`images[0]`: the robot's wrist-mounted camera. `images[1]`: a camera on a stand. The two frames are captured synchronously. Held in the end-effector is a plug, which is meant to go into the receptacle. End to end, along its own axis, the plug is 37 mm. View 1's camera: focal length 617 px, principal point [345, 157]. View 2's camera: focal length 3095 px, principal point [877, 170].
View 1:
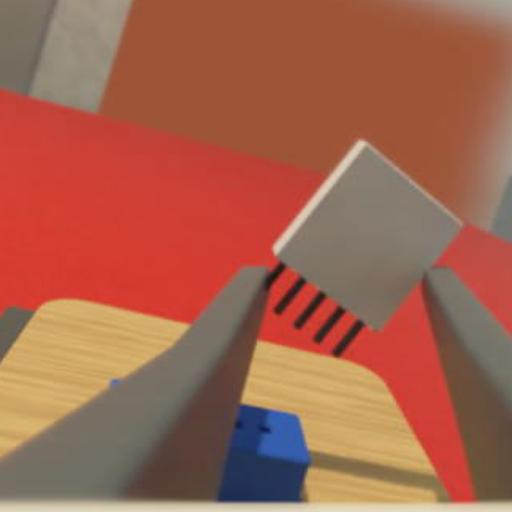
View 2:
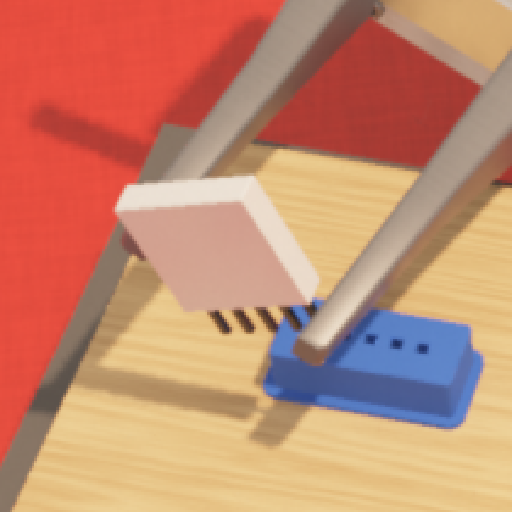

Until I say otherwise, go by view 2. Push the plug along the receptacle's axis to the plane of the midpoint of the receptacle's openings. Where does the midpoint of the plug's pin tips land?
[282, 378]
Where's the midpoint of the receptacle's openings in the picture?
[370, 338]
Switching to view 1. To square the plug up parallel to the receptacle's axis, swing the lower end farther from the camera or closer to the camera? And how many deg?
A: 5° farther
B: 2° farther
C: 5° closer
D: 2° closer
A
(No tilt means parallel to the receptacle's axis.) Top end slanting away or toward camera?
away
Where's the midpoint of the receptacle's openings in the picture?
[209, 418]
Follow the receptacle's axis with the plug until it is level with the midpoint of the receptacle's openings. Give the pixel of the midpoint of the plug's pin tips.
[273, 394]
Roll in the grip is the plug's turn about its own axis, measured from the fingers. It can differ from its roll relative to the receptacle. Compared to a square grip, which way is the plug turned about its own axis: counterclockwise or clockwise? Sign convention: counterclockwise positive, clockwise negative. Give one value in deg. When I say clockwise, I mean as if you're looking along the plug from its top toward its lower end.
+15
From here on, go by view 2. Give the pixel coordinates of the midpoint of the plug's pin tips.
[274, 329]
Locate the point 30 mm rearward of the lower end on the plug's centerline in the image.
[200, 218]
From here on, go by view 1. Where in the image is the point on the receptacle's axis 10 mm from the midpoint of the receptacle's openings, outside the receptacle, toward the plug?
[227, 364]
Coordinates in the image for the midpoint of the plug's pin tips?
[296, 327]
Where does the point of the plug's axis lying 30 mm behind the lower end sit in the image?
[390, 209]
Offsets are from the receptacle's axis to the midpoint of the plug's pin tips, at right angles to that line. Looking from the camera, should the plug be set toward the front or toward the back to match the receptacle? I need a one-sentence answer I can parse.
It should be set toward the front.
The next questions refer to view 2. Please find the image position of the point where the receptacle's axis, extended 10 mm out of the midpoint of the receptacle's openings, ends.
[366, 304]
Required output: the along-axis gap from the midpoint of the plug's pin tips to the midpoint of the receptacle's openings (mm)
14.5 mm
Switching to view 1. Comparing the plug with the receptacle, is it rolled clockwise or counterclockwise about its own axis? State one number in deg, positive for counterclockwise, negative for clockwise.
-1
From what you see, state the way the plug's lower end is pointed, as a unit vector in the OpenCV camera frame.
[-0.63, 0.78, -0.03]
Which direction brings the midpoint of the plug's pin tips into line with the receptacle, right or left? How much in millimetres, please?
left, 9.8 mm
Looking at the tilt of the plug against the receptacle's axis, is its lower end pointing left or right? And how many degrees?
left, 21°
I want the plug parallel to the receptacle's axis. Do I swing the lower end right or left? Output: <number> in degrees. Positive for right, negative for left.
+21
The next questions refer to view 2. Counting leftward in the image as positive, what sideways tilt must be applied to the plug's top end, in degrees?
-19°
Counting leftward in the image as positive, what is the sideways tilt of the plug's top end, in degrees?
19°
